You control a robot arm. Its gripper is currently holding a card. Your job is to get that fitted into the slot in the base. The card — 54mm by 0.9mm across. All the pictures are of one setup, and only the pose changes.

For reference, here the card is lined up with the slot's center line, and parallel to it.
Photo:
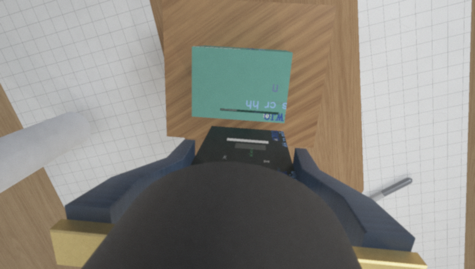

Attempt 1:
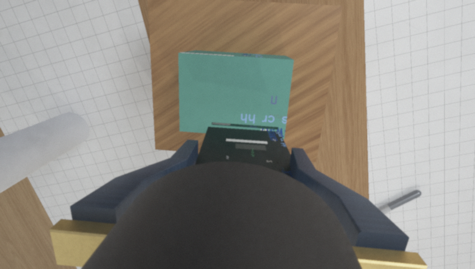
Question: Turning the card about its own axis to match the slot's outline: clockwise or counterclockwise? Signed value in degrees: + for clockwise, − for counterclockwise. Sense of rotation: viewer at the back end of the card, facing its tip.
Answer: -1
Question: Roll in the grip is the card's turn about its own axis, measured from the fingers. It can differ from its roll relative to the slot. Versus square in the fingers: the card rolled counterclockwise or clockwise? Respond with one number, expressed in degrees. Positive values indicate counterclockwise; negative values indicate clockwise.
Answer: -1
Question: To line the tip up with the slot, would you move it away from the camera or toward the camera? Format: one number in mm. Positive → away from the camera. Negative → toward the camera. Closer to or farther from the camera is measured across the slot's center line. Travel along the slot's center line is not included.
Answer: 4
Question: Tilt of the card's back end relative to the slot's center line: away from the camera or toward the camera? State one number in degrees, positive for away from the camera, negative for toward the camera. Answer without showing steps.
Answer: -1
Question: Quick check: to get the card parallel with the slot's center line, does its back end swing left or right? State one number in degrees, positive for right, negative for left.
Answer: -4
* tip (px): (243, 129)
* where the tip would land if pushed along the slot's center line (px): (245, 121)

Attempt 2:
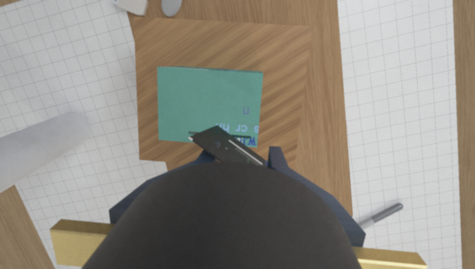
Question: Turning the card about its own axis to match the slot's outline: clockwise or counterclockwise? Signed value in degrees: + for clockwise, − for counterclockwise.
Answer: -31
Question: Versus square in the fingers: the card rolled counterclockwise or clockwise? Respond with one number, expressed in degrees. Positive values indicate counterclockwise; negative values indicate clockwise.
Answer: -32
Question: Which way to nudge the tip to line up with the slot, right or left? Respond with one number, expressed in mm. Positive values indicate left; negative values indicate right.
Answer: 23
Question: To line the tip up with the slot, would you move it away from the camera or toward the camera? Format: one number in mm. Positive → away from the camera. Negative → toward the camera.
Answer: 7
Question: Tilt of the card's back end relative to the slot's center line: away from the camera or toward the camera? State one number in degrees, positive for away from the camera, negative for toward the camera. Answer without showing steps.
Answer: -9
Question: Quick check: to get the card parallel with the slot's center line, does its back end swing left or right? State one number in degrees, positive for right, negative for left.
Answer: 3
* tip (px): (245, 146)
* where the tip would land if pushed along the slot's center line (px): (246, 135)

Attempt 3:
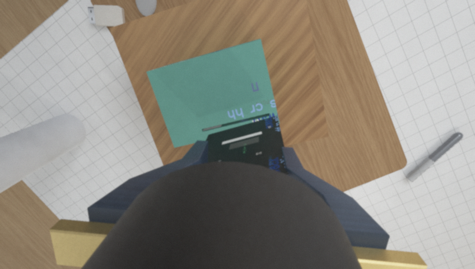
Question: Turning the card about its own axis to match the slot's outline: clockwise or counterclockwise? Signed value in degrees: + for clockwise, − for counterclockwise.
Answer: 2
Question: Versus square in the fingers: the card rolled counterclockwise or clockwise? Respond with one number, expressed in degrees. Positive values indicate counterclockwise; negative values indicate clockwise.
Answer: 21
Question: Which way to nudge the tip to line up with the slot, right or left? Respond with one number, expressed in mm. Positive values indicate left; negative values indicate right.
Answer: 6
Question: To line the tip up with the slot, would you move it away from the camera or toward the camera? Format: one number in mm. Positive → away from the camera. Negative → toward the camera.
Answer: 2
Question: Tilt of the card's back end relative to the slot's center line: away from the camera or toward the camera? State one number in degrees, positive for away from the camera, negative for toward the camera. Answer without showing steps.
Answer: 1
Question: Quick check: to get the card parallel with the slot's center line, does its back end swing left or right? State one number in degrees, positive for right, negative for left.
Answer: 0
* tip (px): (242, 125)
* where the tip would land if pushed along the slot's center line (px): (242, 121)

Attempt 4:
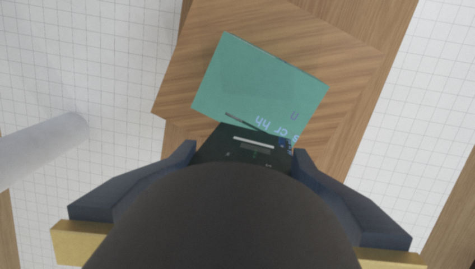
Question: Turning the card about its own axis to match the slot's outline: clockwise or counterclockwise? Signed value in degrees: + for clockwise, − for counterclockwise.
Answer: 14
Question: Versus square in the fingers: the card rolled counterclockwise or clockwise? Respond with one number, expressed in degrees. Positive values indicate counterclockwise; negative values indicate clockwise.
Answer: -9
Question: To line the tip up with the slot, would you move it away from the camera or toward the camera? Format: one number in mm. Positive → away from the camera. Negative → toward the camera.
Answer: 3
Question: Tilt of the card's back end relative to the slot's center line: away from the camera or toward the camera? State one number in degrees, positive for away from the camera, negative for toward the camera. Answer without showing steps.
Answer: -1
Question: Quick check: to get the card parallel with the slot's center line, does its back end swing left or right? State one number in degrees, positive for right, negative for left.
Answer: 3
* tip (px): (255, 130)
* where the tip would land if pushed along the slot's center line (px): (256, 125)

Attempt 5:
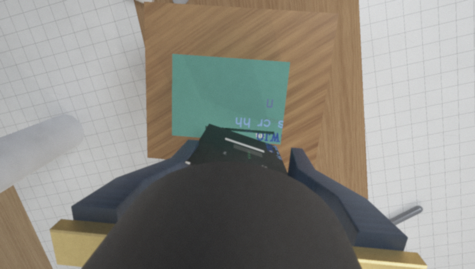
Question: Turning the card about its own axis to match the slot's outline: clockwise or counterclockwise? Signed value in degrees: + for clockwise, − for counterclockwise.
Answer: -15
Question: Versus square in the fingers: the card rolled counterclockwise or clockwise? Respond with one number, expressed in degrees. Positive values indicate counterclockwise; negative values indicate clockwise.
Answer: -15
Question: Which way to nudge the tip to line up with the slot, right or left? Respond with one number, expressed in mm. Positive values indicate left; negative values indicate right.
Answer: 3
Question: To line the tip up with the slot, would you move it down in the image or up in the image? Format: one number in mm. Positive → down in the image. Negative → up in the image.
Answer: -1
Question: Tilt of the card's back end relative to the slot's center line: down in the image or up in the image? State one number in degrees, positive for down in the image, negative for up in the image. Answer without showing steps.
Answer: -1
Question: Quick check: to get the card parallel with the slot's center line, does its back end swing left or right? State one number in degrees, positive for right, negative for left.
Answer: -2
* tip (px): (242, 135)
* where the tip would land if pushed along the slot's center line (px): (243, 131)
